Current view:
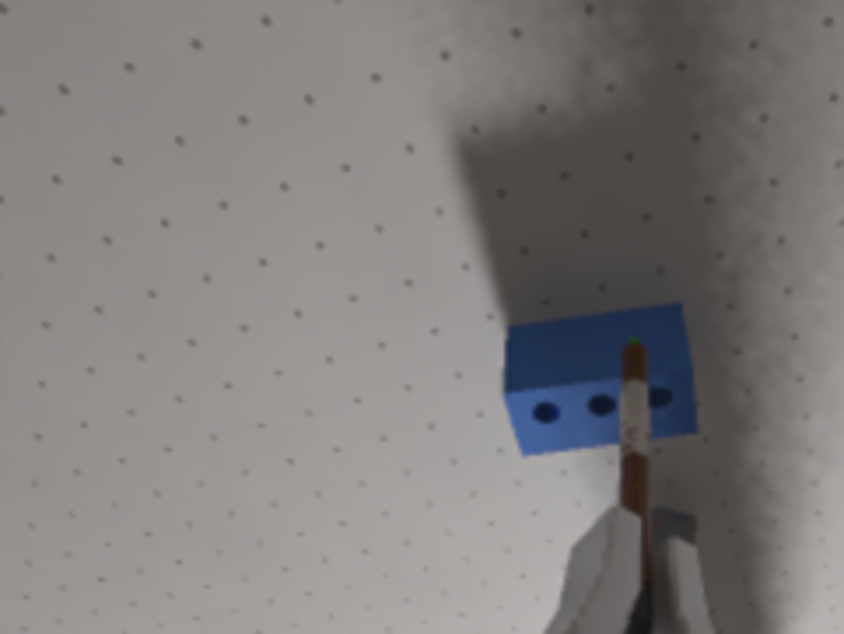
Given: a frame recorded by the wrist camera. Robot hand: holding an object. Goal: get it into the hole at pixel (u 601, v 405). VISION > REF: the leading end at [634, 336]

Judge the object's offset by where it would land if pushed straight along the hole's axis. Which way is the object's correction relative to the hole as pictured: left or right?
Left
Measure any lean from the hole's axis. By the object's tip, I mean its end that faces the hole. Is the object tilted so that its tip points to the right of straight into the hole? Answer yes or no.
yes
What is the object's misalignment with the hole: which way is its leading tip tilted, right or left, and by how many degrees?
Right, 3 degrees
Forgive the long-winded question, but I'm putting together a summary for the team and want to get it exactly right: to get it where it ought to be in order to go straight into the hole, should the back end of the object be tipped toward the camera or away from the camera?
Away
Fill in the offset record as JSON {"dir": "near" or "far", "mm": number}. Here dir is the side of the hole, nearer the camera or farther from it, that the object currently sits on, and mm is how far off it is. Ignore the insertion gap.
{"dir": "near", "mm": 26.0}
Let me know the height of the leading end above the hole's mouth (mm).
1.0
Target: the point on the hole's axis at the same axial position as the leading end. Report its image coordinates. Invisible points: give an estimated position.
[601, 407]
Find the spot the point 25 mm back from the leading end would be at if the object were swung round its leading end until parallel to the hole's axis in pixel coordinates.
[640, 393]
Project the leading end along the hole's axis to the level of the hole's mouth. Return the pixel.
[634, 334]
